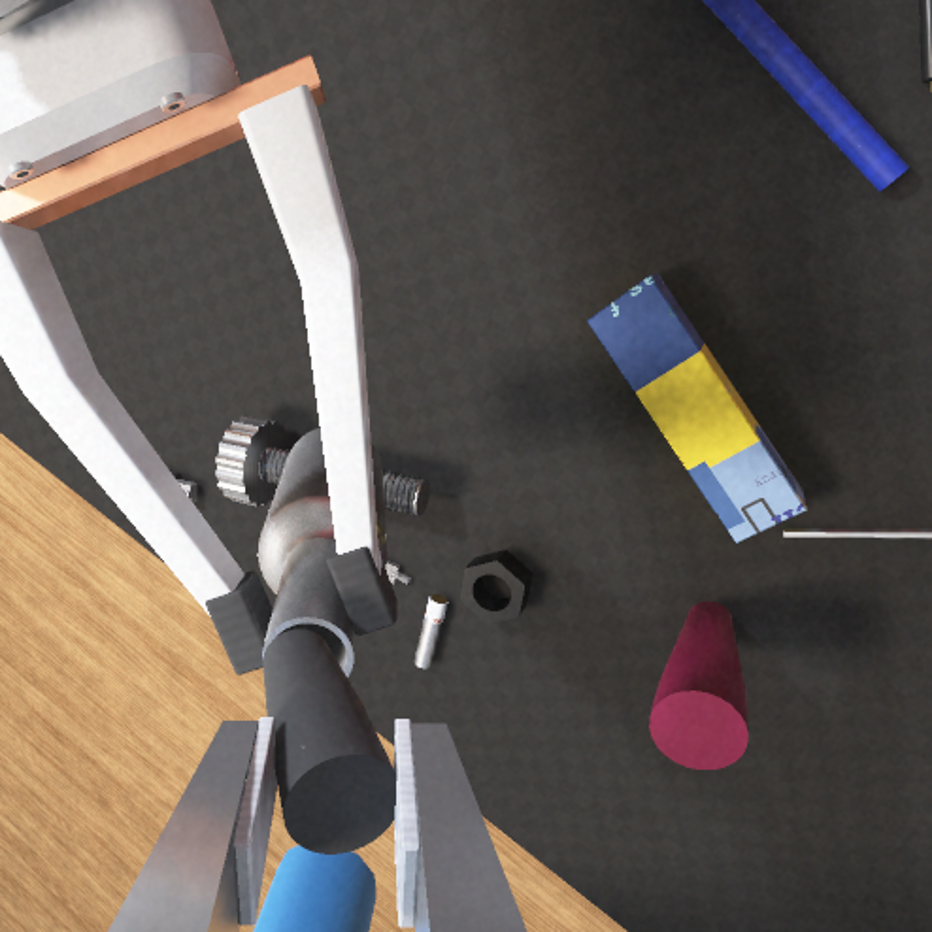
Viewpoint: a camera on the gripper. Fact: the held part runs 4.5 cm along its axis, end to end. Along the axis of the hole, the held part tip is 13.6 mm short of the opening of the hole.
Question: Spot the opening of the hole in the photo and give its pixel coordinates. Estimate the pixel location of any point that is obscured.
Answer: (308, 657)
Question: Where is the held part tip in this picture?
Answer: (296, 659)
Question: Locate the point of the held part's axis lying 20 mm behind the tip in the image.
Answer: (314, 713)
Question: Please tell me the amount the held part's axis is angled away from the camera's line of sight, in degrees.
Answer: 31.5
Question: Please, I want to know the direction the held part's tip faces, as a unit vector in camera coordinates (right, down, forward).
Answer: [-0.25, -0.35, 0.90]
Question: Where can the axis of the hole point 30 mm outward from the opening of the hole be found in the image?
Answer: (296, 741)
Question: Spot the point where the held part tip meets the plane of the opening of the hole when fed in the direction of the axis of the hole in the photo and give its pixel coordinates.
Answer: (302, 626)
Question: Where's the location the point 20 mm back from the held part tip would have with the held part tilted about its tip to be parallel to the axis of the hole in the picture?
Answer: (286, 718)
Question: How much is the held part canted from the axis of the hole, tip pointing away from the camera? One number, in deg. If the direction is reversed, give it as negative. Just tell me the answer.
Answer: 3.9
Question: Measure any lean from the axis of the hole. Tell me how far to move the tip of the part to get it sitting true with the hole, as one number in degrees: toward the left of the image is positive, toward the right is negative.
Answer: -14.0°
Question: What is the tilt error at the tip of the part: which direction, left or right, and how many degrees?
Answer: Left, 14.0°
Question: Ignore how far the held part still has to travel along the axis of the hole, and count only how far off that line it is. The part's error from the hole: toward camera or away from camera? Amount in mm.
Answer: Toward camera, 7.7 mm.
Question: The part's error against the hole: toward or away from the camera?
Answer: Toward
